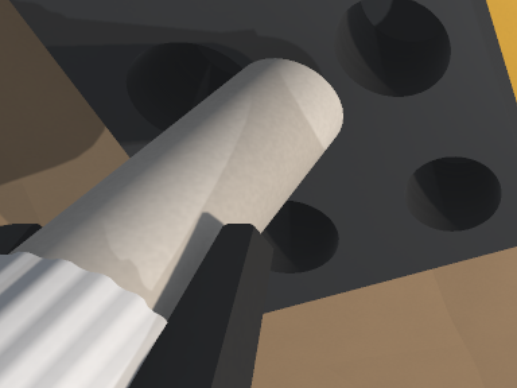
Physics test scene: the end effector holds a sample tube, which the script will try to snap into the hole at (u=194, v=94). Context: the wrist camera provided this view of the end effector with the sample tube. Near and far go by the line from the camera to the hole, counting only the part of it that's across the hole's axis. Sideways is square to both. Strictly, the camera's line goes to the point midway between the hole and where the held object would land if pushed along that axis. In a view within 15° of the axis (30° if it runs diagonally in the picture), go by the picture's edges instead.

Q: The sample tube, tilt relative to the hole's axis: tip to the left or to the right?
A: right
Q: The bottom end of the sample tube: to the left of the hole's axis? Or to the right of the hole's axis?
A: right
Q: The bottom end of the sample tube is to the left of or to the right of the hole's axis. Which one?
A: right
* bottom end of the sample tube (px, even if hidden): [292, 103]
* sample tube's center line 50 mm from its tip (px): [45, 352]
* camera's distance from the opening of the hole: 12.7 cm
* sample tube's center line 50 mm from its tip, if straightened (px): [155, 345]
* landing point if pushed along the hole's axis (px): [301, 86]
